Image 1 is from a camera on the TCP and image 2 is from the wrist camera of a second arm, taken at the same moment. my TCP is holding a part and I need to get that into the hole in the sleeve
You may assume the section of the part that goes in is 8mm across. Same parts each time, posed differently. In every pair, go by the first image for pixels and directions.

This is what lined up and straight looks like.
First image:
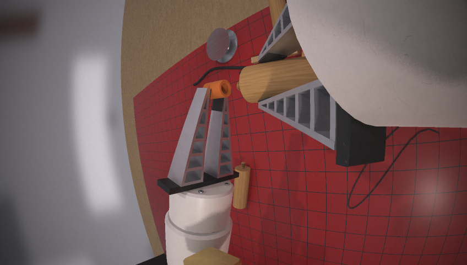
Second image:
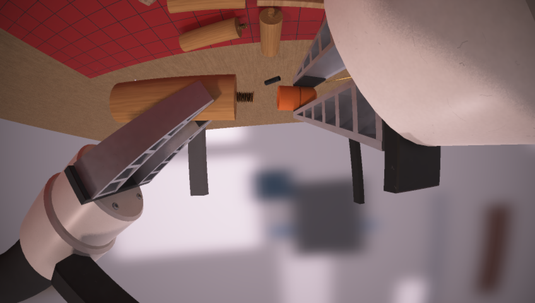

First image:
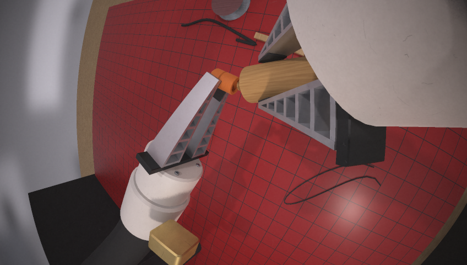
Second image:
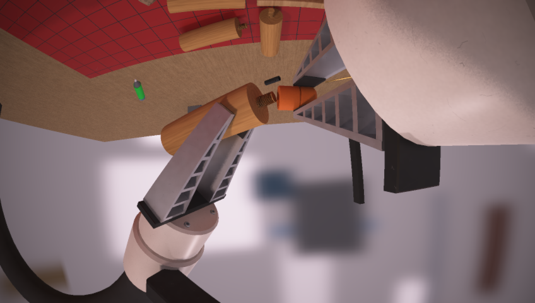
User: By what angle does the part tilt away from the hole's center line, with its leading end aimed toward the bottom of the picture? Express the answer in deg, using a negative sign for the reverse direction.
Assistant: 26.0
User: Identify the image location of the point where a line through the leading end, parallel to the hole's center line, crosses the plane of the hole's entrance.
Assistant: [237, 85]

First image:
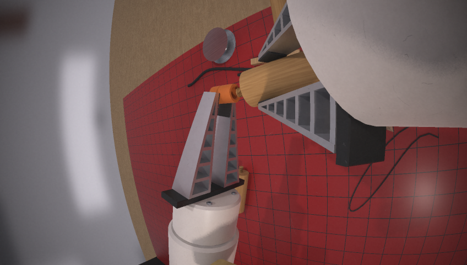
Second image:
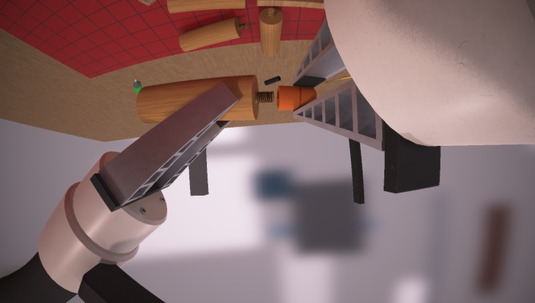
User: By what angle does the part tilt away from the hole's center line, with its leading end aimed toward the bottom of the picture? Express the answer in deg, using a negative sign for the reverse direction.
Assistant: 10.2
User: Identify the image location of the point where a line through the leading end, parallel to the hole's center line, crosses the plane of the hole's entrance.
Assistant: [235, 93]

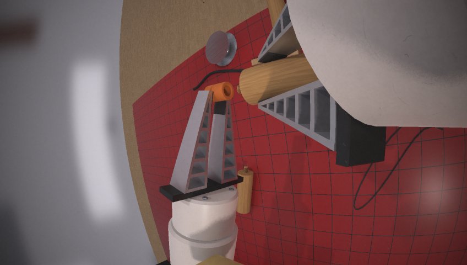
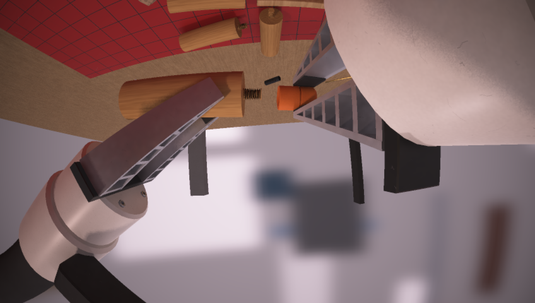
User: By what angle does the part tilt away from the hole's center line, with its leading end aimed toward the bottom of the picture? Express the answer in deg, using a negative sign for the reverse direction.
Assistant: 2.9
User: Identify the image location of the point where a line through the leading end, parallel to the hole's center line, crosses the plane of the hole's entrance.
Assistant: [229, 91]
